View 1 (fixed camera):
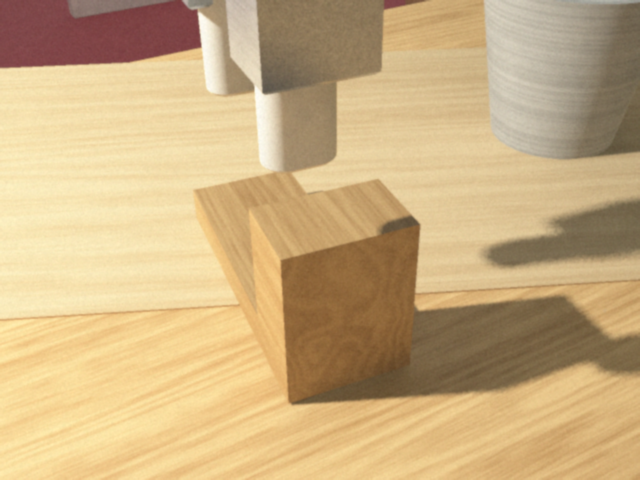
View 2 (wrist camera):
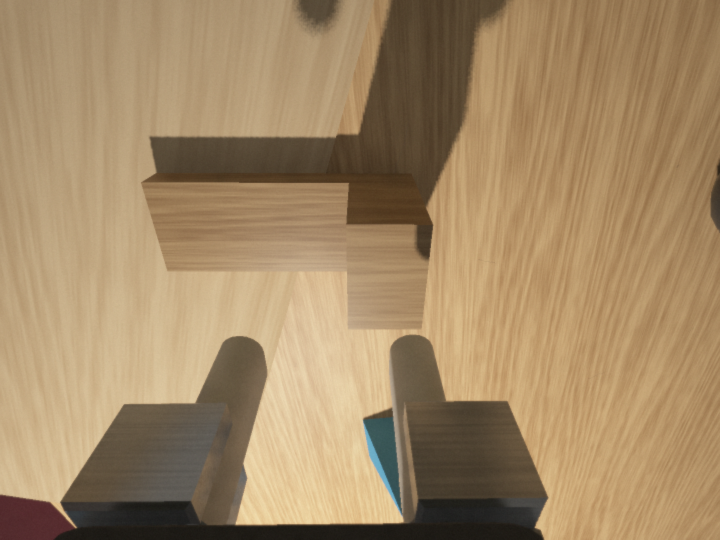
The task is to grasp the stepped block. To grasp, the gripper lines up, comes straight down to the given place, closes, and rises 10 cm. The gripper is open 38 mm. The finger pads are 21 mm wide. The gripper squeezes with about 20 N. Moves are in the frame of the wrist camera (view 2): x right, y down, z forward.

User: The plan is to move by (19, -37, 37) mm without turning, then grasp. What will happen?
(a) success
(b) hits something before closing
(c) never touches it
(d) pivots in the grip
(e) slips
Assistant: a

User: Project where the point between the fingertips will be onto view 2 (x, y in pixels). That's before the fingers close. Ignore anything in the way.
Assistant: (381, 246)
